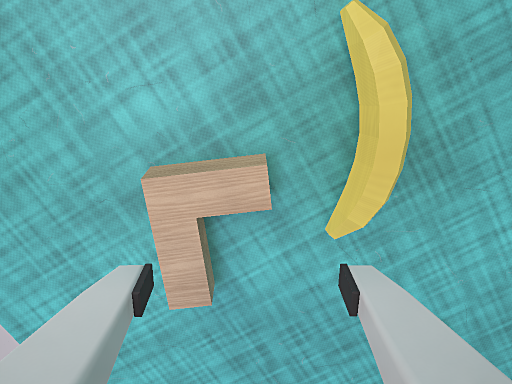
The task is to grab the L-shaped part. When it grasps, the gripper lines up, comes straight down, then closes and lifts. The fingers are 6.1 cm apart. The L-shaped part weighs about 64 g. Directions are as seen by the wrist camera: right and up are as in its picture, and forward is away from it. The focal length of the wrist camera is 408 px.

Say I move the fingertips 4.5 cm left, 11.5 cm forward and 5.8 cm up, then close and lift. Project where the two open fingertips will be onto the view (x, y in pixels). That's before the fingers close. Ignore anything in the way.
[126, 141] and [226, 142]

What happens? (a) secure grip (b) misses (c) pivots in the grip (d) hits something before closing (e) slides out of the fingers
b

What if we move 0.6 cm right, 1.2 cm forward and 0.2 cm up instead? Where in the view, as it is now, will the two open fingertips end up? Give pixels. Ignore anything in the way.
[179, 261] and [349, 261]

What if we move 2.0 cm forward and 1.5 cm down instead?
[167, 304] and [327, 303]

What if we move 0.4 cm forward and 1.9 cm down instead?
[156, 329] and [336, 328]

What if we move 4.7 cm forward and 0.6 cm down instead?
[180, 266] and [317, 266]

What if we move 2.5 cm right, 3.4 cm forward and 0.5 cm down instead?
[236, 270] and [383, 270]

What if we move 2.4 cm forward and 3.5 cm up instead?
[169, 171] and [326, 172]

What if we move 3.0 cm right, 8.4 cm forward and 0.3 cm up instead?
[248, 236] and [362, 236]
